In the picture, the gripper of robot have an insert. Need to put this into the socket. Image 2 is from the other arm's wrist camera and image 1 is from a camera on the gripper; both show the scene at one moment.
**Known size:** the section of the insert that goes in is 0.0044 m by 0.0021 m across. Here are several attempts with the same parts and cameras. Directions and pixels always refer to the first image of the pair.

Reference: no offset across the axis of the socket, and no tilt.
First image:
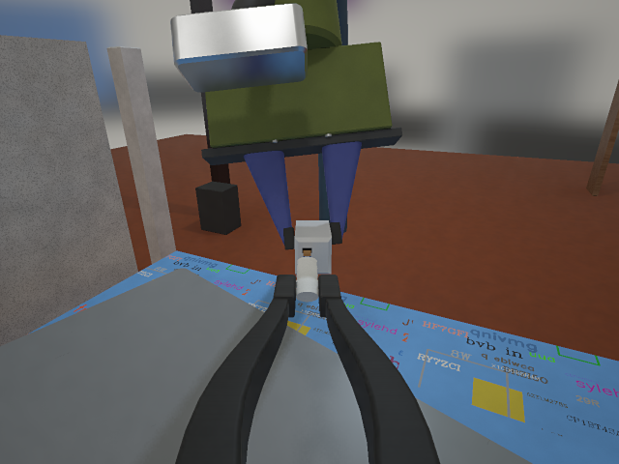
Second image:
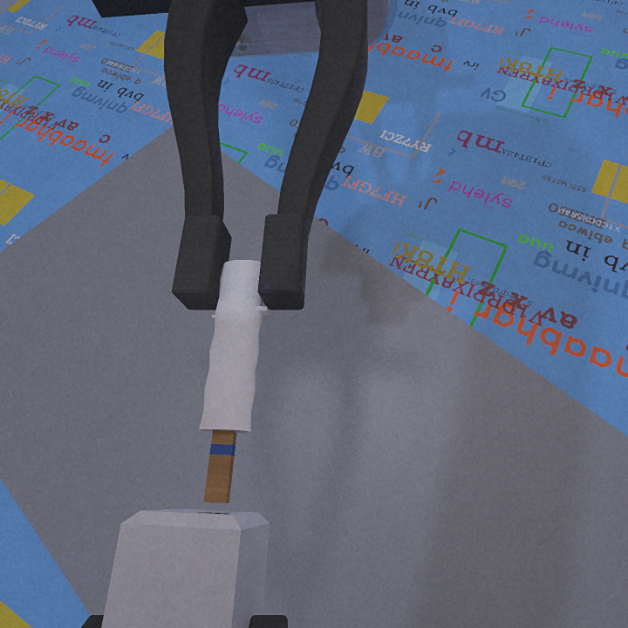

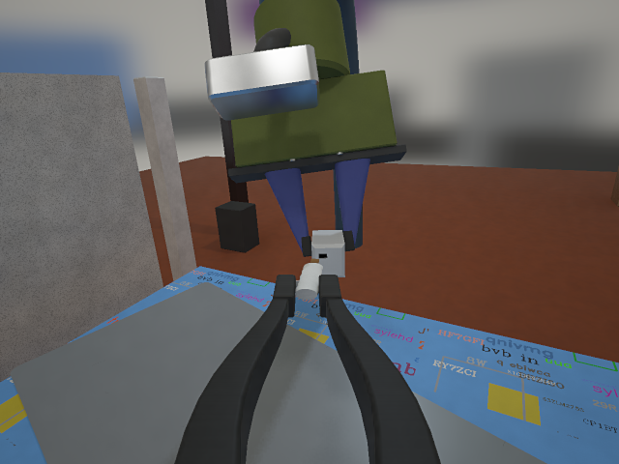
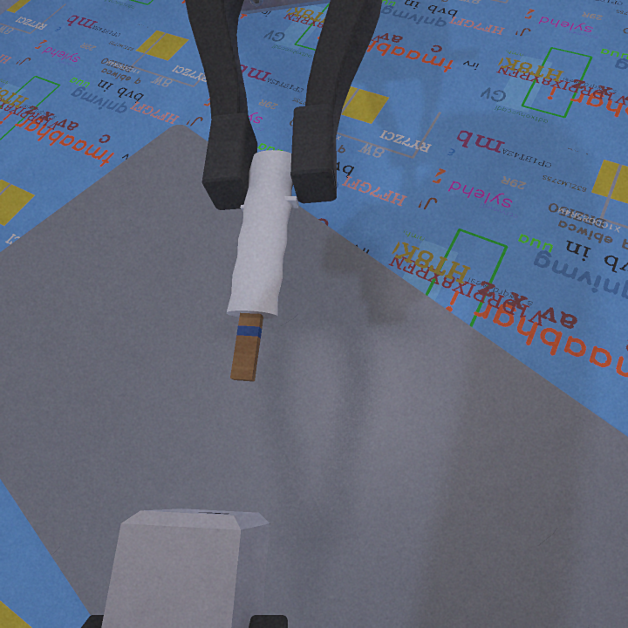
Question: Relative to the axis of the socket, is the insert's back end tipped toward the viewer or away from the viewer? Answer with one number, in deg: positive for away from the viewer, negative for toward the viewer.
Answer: -4

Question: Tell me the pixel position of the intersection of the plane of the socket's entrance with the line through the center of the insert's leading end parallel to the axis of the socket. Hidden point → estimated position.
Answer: (315, 246)

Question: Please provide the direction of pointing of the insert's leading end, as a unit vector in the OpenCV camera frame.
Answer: [0.10, -0.19, 0.98]

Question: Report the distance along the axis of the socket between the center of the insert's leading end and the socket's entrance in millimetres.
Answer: 24.2 mm

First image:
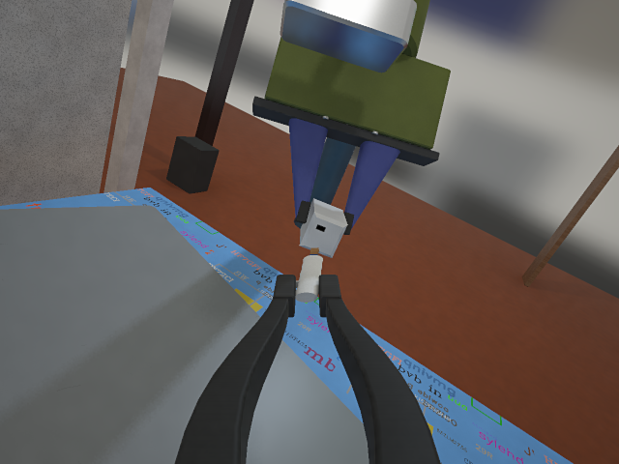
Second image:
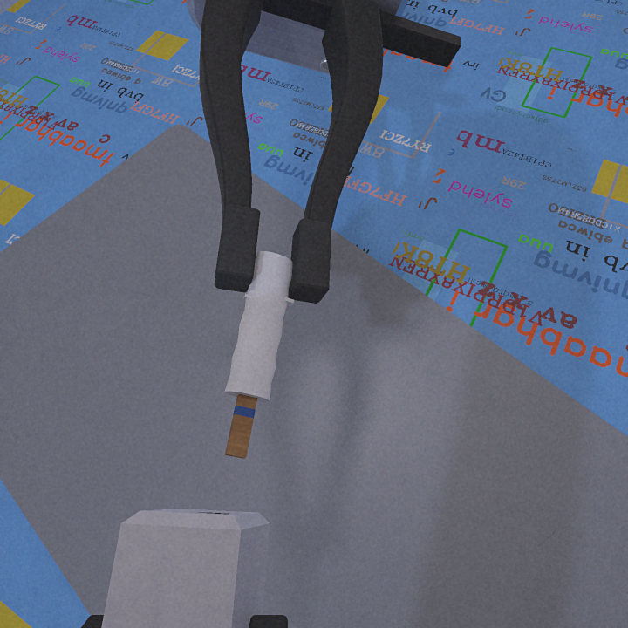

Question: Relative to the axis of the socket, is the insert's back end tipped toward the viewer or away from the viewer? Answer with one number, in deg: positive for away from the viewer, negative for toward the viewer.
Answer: 2

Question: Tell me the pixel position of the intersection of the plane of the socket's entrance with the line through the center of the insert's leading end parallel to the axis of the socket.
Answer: (314, 242)

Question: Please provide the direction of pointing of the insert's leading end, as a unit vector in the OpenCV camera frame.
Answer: [0.10, -0.35, 0.93]

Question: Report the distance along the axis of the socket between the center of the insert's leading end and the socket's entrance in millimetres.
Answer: 11.1 mm
